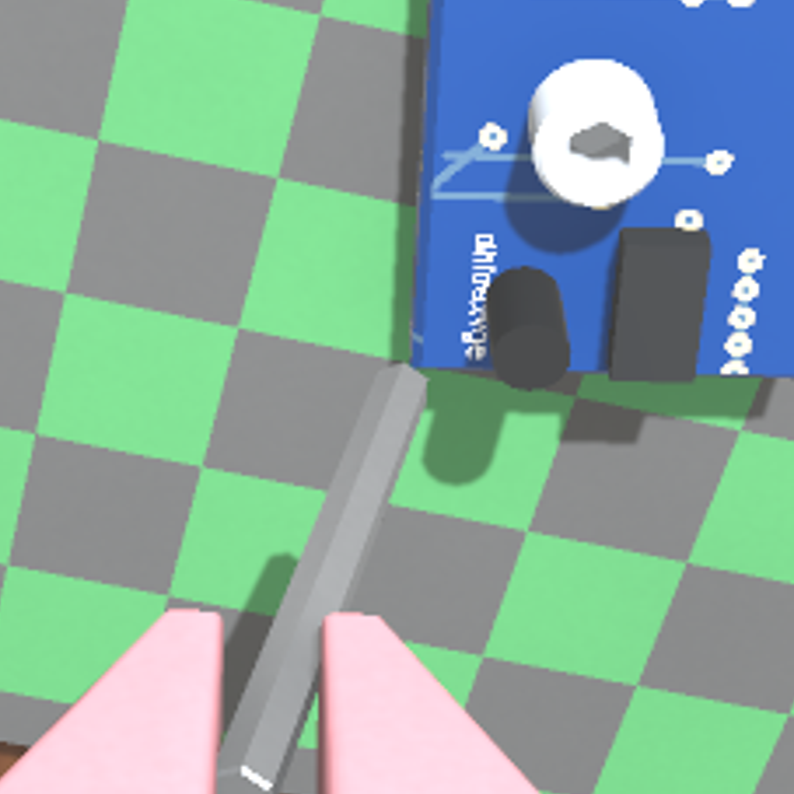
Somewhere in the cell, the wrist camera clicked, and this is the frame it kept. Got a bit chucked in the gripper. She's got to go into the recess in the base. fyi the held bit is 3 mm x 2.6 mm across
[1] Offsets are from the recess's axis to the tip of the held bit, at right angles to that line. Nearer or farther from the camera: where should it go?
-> nearer
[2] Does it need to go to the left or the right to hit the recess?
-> right
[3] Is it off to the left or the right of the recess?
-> left
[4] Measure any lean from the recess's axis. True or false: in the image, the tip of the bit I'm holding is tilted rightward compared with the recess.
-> True
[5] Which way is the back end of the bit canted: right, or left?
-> It's canted left.
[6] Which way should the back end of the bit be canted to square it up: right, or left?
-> It should be canted right.
